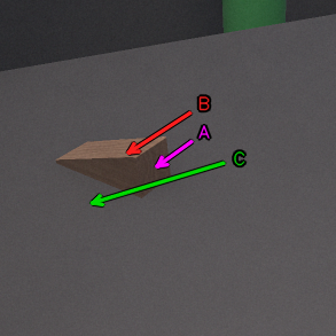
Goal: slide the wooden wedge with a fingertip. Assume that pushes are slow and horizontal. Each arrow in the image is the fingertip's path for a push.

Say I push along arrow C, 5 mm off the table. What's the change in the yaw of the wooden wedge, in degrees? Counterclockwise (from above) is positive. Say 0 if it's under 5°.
-26

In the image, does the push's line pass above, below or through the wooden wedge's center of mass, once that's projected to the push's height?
Below it

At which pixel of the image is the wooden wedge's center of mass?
(121, 161)

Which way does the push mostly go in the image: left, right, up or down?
left

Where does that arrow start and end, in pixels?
From (223, 163) to (92, 202)
